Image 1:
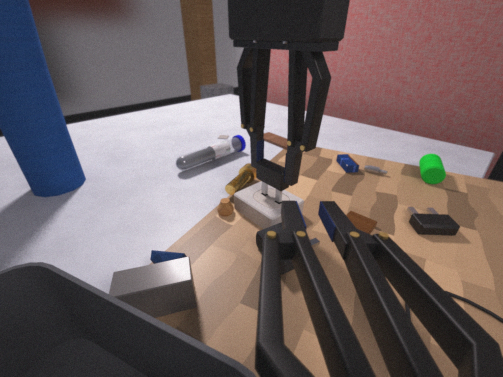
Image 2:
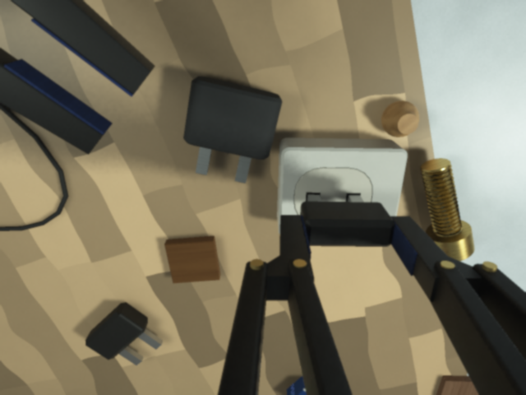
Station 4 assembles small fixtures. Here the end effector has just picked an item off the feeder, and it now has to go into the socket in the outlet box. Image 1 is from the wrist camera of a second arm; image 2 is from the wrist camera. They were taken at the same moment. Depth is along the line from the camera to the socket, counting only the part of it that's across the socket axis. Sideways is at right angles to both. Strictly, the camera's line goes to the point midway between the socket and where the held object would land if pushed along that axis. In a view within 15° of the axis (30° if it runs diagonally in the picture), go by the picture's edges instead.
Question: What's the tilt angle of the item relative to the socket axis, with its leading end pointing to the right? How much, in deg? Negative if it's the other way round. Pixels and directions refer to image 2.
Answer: 0.2
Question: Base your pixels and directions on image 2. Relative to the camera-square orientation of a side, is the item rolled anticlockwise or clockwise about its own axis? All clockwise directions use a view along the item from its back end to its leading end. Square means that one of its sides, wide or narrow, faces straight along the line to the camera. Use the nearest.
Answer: clockwise
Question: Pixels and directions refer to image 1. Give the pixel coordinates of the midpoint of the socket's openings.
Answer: (271, 197)
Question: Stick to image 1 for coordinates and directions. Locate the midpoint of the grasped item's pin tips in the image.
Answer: (271, 196)
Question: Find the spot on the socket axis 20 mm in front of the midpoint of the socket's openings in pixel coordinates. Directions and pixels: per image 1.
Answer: (272, 182)
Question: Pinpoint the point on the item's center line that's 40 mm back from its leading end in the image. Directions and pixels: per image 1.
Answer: (272, 165)
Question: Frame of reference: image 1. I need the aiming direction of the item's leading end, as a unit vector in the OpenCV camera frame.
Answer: [-0.01, 0.85, 0.52]
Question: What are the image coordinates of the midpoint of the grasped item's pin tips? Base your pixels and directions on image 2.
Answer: (333, 198)
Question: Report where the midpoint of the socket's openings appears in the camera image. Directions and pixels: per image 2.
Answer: (333, 197)
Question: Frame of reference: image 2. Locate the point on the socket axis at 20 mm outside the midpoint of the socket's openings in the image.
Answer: (340, 213)
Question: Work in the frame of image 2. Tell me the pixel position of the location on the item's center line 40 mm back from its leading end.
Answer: (349, 234)
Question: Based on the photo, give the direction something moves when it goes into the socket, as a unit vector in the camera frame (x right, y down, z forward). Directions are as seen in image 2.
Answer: [-0.01, -0.40, 0.92]
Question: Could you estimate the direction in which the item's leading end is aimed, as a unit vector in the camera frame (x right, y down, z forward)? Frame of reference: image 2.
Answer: [0.00, -0.41, 0.91]
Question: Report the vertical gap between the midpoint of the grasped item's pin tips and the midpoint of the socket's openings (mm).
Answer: 1.3 mm
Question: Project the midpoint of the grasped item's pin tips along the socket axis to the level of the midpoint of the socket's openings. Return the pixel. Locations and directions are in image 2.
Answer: (333, 197)
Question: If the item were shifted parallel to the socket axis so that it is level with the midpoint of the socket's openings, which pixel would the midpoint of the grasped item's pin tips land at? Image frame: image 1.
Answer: (271, 197)
